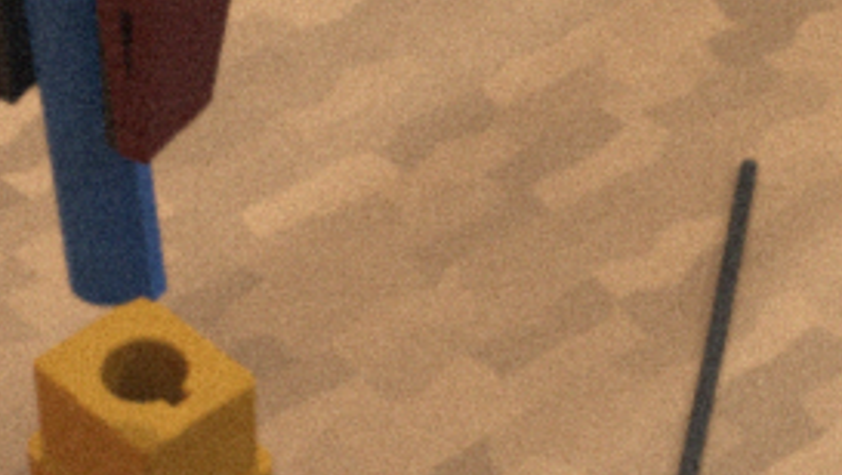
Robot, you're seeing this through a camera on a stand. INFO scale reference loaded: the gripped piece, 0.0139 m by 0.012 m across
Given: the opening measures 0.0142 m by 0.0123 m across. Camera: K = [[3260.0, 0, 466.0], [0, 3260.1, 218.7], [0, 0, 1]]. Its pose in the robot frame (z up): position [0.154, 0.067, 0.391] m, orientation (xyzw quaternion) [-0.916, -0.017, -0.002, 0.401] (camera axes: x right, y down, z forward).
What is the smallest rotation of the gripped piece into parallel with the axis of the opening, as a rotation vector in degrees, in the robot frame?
[4, 4, 0]

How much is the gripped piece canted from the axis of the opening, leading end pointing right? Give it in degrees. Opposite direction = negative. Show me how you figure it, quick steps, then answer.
Leading end at (113, 278)
30 mm back along its center line: (87, 100)
If it were straight, that would be at (100, 110)
The difference has a component of 12.1 px left
At about 7.81 px/mm, that's 12.1 / 7.81 = 1.5 mm
Its tail end leans asin(1.5 / 30) = 3° that way, so its leading end points right
Answer: 3

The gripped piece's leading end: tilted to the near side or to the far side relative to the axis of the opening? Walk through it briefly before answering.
If it were straight, the gripped piece would be seen about 46° from end-on
It's seen about 51° from end-on
Its tail end leans 51 - 46 = 5° to the far side, so its leading end points to the near side
Answer: near side

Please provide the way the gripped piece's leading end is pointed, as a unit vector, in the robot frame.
[0.06, -0.07, -1.00]

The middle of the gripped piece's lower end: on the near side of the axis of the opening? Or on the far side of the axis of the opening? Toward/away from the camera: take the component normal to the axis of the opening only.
near side

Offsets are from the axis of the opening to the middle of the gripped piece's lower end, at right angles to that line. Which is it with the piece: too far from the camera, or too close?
Too close to the camera, 2.5 mm.

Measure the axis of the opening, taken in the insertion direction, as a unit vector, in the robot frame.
[0.00, 0.00, -1.00]

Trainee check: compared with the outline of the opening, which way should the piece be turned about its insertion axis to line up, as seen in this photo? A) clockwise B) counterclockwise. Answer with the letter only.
A

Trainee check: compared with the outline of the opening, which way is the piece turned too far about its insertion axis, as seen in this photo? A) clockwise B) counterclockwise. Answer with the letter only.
B

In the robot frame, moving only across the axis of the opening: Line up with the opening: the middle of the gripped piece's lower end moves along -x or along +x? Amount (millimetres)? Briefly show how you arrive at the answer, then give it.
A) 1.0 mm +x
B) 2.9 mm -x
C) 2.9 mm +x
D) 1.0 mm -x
Move right ≈ 3.3 mm, along [0.99, 0.16, 0.00]
Move to the far side ≈ 2.5 mm, along [-0.16, 0.99, 0.00]
x: 3.3 × 0.99 + 2.5 × -0.16 = 2.9 mm
Answer: C
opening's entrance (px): (143, 369)
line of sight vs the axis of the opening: 45°
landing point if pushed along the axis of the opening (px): (121, 383)
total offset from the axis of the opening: 4.1 mm
